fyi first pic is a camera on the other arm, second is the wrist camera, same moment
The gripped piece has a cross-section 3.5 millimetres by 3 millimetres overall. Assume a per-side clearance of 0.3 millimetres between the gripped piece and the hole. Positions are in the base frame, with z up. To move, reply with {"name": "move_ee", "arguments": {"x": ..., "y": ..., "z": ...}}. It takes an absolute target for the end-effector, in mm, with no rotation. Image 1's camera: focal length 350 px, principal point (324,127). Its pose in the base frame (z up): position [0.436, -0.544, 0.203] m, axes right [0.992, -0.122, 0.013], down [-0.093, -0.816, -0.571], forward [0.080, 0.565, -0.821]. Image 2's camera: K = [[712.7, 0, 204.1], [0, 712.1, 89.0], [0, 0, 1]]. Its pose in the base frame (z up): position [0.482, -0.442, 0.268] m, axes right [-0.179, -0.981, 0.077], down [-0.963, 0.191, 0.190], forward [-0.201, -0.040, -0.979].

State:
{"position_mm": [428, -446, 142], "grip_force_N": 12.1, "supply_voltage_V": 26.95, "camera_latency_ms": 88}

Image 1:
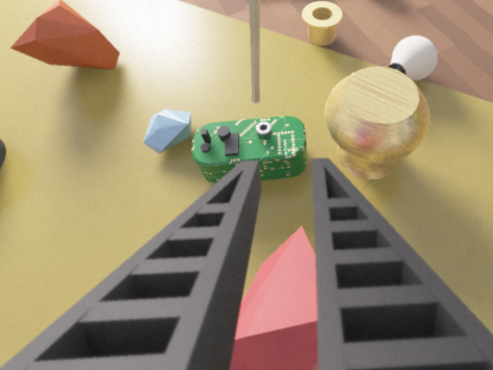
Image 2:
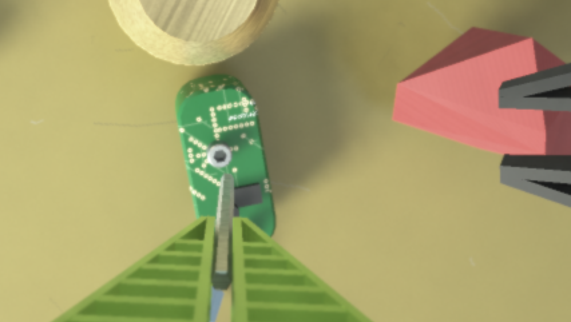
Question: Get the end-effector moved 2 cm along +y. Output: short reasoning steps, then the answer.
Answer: Now at [428, -446, 142]
Move by [0, 20, 0]
x: 428 + 0 = 428
y: -446 + 20 = -426
z: 142 + 0 = 142
=> {"name": "move_ee", "arguments": {"x": 428, "y": -426, "z": 142}}
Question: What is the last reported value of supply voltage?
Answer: 26.95 V
